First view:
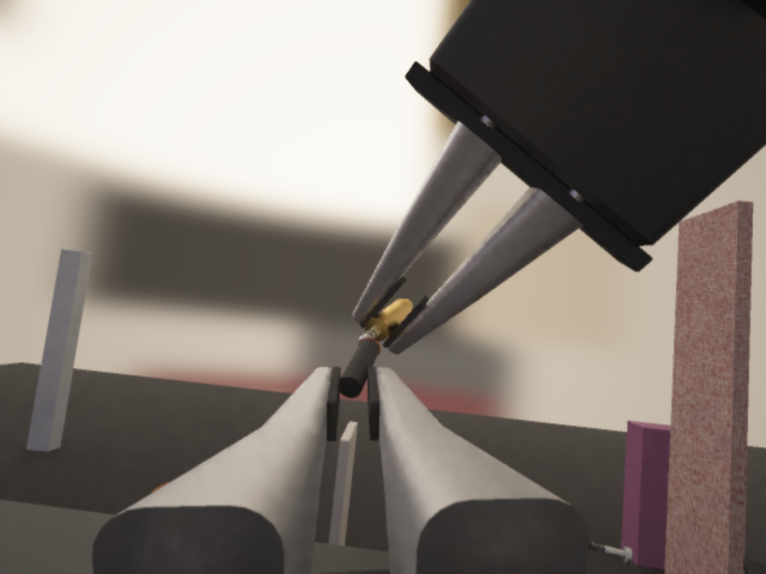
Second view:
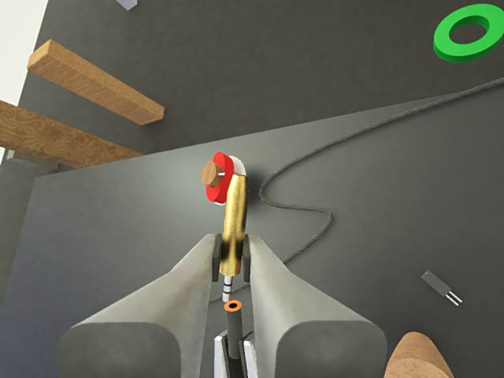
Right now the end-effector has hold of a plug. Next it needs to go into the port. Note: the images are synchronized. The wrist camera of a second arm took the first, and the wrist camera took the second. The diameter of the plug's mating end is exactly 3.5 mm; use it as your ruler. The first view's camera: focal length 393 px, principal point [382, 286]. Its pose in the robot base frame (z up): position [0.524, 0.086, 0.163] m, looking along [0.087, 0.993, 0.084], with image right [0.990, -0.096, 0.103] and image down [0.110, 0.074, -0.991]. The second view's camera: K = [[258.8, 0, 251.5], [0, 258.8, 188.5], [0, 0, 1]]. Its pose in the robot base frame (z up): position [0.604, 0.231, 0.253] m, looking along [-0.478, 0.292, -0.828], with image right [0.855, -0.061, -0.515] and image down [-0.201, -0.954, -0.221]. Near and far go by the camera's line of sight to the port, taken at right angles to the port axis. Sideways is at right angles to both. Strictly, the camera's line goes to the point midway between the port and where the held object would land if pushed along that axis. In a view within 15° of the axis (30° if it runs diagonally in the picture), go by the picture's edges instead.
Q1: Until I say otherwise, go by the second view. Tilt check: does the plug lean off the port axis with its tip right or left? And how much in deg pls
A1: Left, 10°
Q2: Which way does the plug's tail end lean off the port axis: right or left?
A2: Right
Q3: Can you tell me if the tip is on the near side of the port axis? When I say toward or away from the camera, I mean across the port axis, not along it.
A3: No
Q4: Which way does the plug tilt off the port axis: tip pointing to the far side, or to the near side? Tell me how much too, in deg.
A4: 0°
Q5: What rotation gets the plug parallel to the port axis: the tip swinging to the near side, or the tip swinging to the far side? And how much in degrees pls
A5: 0°
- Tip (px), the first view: [362, 341]
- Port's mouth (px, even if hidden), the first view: [369, 348]
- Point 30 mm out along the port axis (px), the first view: [386, 314]
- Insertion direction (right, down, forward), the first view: [-0.19, 0.30, -0.93]
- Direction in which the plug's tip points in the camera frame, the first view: [-0.32, 0.18, -0.93]
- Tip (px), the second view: [226, 300]
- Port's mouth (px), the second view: [232, 305]
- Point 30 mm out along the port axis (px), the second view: [228, 240]
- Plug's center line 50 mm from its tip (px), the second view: [238, 188]
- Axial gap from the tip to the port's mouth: 2.2 mm
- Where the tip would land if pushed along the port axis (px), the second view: [226, 305]
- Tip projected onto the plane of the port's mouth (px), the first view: [361, 344]
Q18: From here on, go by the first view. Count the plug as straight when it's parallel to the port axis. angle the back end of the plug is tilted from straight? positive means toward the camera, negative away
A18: -3°
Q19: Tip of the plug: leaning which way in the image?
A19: Left
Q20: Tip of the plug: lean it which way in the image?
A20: Right
